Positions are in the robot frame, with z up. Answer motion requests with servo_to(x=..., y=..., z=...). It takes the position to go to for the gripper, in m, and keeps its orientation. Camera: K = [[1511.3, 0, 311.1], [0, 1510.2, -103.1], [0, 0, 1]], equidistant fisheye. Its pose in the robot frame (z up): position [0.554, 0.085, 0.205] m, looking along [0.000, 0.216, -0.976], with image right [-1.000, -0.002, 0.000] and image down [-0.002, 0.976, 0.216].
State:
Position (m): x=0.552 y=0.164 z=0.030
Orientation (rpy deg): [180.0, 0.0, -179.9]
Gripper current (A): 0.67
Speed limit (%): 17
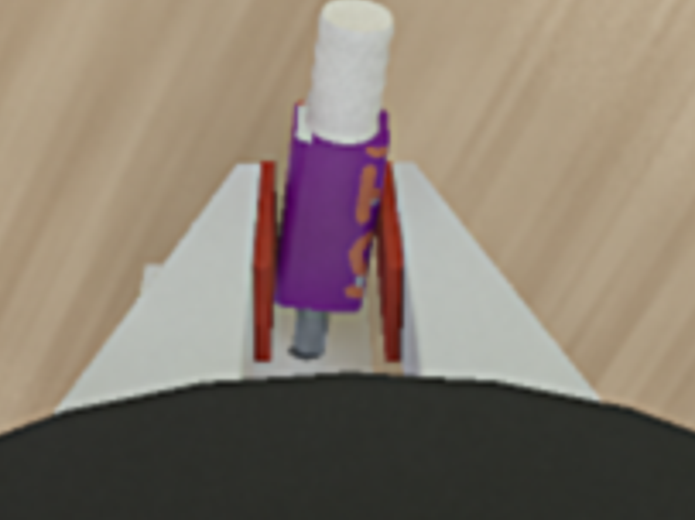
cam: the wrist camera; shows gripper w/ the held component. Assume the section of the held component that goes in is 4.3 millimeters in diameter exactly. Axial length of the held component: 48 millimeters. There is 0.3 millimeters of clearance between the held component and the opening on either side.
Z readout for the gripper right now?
0.030 m
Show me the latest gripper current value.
0.67 A
